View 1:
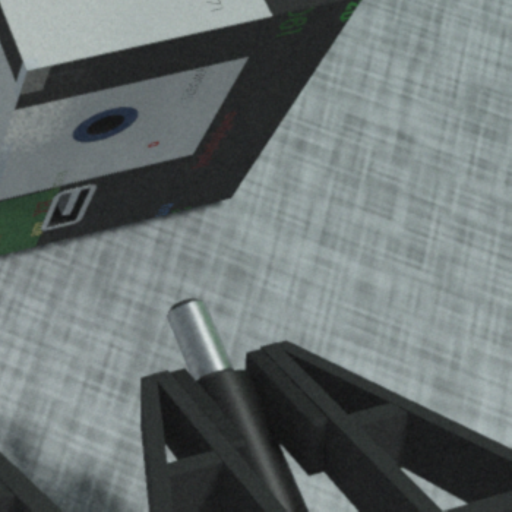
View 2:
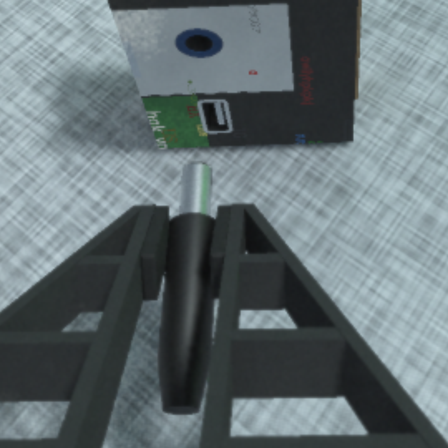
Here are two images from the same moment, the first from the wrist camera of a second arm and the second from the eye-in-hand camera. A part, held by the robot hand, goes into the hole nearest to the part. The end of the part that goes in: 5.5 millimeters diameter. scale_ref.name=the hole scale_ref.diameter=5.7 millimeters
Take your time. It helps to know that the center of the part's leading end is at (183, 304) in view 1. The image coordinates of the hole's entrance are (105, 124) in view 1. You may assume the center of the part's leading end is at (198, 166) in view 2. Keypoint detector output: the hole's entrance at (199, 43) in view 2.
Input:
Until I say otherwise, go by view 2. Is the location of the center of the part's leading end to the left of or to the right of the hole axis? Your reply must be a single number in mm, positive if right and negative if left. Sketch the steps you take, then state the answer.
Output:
Tip at (198, 166), hole at (199, 43)
Gap along the axis ≈ 26.9 mm
Pushed straight in, it lands at (206, 49)
Its miss has a component of 7.5 px right
Scale that way ≈ 4.89 px/mm
Offset = 7.5 / 4.89 = 1.5 mm
Answer: 1.5
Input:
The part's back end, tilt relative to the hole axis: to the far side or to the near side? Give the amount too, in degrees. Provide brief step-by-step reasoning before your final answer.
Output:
Tip at (198, 166)
30 mm back along its center line: (186, 337)
If it were straight, that would be at (186, 337)
The difference has a component of 0.0 px to the far side
At about 1.99 px/mm, that's 0.0 / 1.99 = 0.0 mm
Its back end leans asin(0.0 / 30) = 0° that way
Answer: 0°
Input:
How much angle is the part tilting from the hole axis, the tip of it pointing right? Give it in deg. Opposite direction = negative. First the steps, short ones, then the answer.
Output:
Tip at (198, 166)
30 mm back along its center line: (186, 337)
If it were straight, that would be at (186, 337)
The difference has a component of 0.0 px left
At about 6.36 px/mm, that's 0.0 / 6.36 = 0.0 mm
Its back end leans asin(0.0 / 30) = 0° that way
Answer: 0
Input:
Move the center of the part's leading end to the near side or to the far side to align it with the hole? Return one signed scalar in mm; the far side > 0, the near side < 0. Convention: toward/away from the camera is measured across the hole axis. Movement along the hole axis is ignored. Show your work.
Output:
View 2: tip at (198, 166), hole at (199, 43)
View 1: tip at (183, 304), hole at (105, 124)
Let g be the gap along the axis, d the offset away from view 2's camera, and s the offset to the right in view 2
s ≈ 1.5 mm
In view 2 it looks 22.5 mm out along the axis: 0.8 g + 0.6 d = 22.5
In view 1 it looks 0.3 mm across the axis (right is positive): -0.53 d + 0.85 s = 0.3
Solving: g = 26.7 mm, d = 1.8 mm
Answer: -1.8
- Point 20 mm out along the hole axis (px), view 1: (159, 253)
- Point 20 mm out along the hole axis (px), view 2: (192, 128)
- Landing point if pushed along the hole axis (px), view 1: (109, 129)
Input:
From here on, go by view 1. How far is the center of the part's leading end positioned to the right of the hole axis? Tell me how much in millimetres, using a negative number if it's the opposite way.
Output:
0.3
